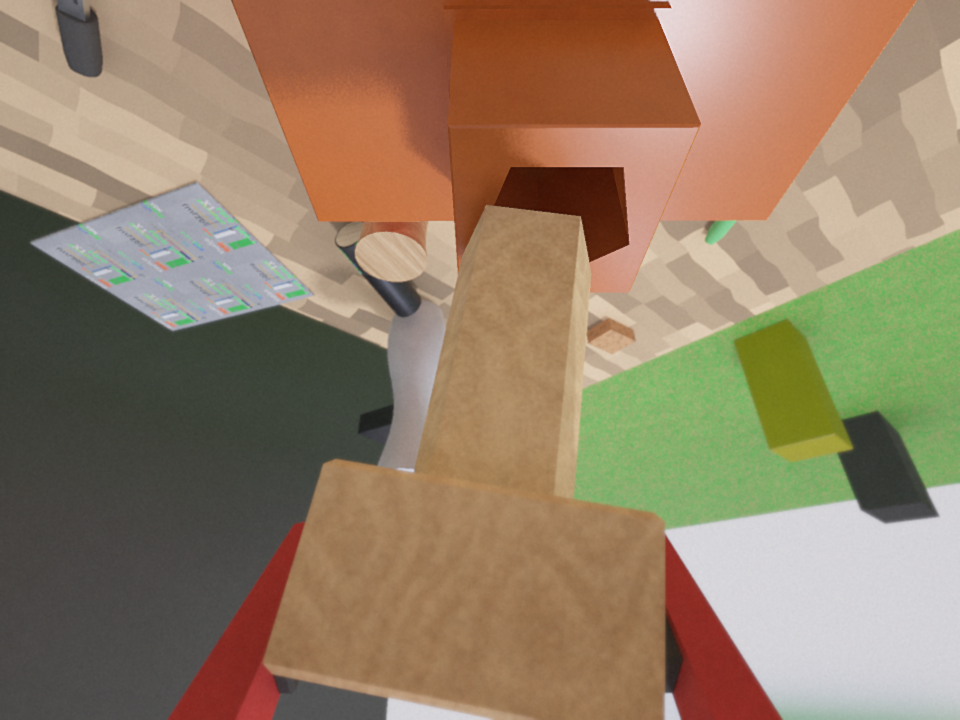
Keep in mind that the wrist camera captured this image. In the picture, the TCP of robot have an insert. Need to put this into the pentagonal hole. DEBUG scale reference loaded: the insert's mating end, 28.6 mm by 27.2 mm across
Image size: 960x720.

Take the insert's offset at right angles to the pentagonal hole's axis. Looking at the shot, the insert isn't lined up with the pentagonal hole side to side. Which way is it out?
Left
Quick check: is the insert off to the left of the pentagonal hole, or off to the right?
It's off to the left.
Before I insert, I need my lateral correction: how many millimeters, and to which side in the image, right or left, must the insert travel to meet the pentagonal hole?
6.4 mm, right
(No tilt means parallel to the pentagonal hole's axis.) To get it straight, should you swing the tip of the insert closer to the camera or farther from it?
farther
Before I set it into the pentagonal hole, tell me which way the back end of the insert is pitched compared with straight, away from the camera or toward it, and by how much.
Away from the camera by 4°
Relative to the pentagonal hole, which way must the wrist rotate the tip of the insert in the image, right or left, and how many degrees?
Left, 10 degrees
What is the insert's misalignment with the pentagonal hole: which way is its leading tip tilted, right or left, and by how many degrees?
Right, 10 degrees
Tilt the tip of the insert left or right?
Left
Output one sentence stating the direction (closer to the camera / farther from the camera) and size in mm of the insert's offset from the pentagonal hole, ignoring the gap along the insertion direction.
The insert is 2.0 mm farther from the camera.
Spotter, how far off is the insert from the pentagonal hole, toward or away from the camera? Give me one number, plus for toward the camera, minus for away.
-2.0 mm
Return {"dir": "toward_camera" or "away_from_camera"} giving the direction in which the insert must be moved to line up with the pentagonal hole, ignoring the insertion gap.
{"dir": "toward_camera"}
